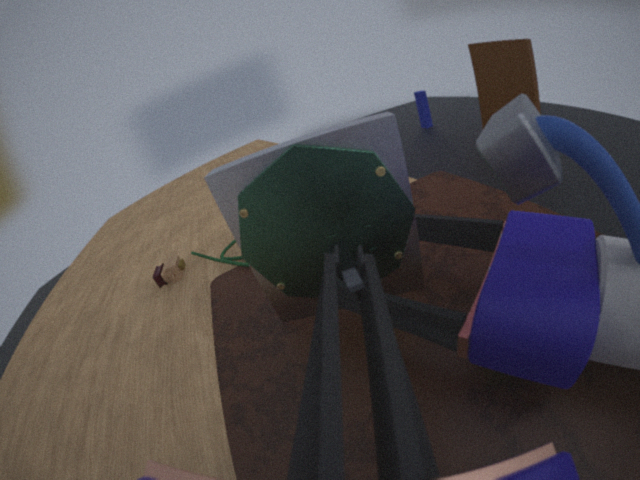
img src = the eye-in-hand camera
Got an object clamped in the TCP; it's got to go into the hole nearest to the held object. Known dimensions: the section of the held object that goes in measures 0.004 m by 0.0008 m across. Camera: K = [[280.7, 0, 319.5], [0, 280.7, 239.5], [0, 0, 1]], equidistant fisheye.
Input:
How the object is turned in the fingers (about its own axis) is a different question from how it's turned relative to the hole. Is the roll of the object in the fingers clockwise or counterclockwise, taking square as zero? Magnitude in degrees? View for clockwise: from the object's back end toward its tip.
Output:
Can't tell exactly from this view: somewhere between 9° counterclockwise and 54° counterclockwise. A closer look or another angle would help.

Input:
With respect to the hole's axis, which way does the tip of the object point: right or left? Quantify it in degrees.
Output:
7° left

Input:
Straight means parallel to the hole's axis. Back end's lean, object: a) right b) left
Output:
a

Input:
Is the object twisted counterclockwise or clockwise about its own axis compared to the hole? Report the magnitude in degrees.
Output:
Hard to tell from this view: somewhere between 26° clockwise and 20° counterclockwise. A closer look or another angle would help.

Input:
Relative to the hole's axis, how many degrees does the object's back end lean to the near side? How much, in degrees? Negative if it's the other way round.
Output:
11

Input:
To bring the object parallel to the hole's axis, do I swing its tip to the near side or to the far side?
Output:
Near side

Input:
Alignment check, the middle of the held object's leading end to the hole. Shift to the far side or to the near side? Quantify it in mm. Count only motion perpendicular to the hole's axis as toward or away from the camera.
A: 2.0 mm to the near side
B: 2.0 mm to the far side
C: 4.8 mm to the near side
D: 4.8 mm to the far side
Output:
D
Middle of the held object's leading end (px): (335, 243)
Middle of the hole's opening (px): (332, 234)
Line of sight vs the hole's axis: 30°
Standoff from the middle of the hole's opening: 18.2 mm
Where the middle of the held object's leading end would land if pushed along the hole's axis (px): (333, 228)
